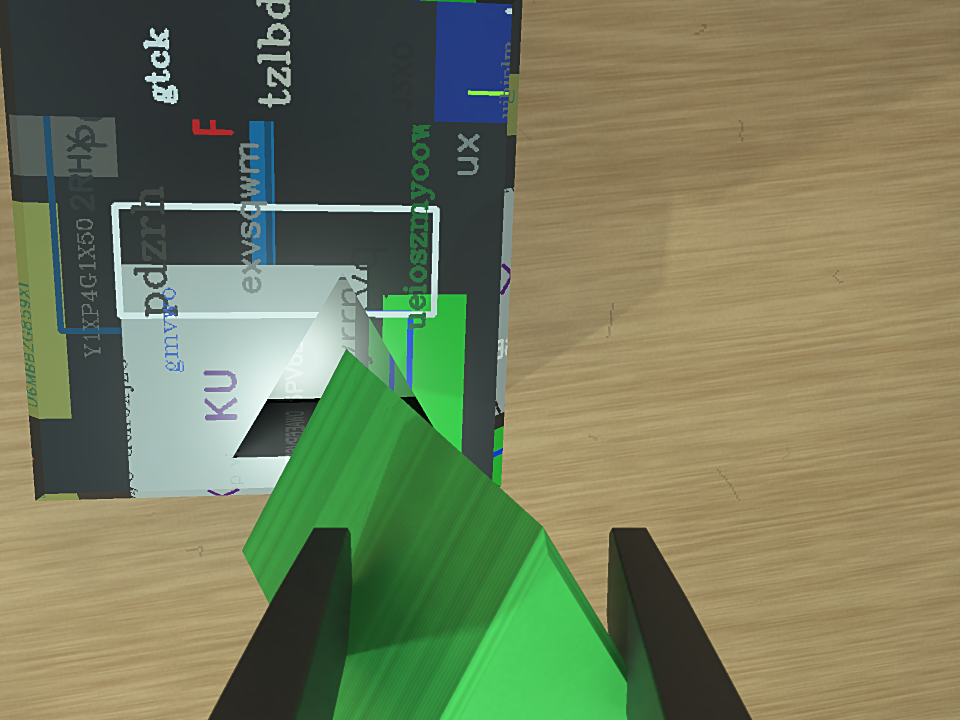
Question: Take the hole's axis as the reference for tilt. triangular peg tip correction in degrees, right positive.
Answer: 14

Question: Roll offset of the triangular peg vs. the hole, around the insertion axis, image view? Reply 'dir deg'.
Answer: ccw 2

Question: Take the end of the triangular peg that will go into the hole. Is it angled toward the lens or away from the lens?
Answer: Toward the lens

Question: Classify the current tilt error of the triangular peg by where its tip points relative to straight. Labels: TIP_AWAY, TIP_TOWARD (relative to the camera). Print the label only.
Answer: TIP_TOWARD

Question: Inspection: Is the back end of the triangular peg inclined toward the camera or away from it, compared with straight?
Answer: The back end is inclined 3° away from the camera.

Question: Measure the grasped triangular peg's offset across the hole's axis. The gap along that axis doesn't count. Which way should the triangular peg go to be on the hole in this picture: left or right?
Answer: right

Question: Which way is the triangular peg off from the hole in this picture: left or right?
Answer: left

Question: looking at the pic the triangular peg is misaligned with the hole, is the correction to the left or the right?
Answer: to the right

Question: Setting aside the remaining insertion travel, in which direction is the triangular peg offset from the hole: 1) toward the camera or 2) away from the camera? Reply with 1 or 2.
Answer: 2

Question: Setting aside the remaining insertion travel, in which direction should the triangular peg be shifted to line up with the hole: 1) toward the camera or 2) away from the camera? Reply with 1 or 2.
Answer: 1
